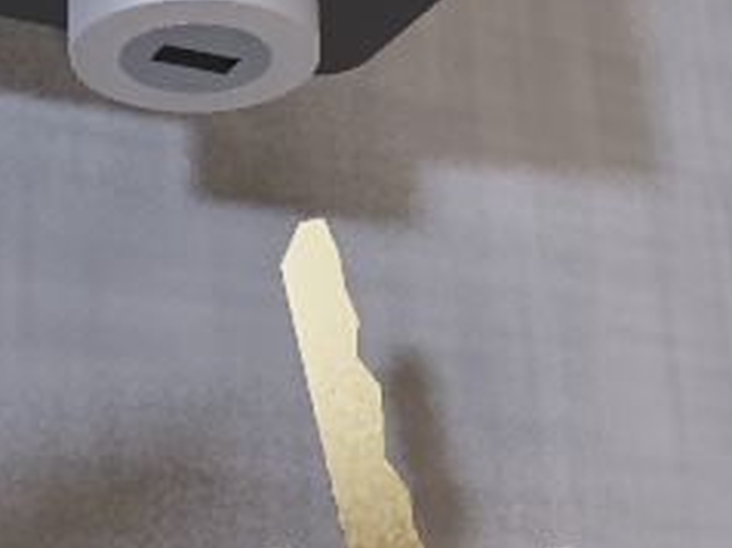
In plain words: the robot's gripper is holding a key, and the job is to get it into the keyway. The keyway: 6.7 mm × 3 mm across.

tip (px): (311, 223)
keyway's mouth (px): (195, 59)
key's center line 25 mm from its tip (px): (384, 535)
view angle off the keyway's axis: 63°
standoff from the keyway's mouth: 13.4 mm
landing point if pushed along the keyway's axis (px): (303, 70)

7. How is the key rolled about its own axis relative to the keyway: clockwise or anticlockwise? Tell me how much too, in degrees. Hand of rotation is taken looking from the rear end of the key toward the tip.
anticlockwise, 28°

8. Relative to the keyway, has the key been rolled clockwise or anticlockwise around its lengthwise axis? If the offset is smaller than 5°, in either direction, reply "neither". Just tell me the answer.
anticlockwise

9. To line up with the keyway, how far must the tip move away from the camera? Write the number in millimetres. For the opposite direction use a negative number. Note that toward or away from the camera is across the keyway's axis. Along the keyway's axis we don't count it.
-2.5

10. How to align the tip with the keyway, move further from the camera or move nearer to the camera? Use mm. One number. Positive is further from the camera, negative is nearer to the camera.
-2.5

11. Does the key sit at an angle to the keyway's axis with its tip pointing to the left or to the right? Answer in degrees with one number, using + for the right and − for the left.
-11

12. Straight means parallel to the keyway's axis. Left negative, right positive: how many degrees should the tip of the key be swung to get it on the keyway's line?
11°

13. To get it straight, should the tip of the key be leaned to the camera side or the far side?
Lean it 10° to the far side.

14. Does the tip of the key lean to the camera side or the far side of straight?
It leans to the camera side, by 10°.
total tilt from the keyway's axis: 14°
